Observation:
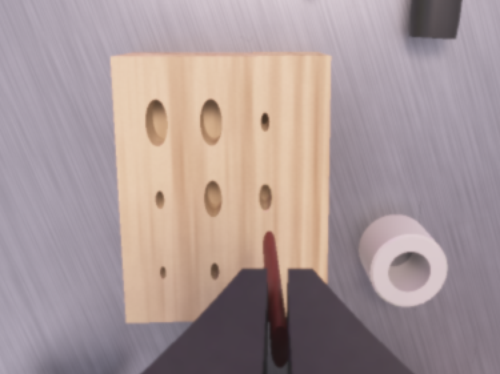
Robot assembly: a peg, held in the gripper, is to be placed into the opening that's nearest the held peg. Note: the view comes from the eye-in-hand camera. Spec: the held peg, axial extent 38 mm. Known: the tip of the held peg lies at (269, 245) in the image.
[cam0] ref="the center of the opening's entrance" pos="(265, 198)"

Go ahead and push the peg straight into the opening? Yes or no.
Yes. It's lined up and straight, so push it straight in.
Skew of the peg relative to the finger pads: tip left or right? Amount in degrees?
left, 3.4°
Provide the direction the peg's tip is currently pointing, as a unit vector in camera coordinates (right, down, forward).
[-0.06, -0.19, 0.98]
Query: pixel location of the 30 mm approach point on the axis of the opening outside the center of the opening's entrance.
(269, 238)
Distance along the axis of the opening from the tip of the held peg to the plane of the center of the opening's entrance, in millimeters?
35 mm
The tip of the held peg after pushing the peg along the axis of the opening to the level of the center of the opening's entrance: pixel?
(264, 197)
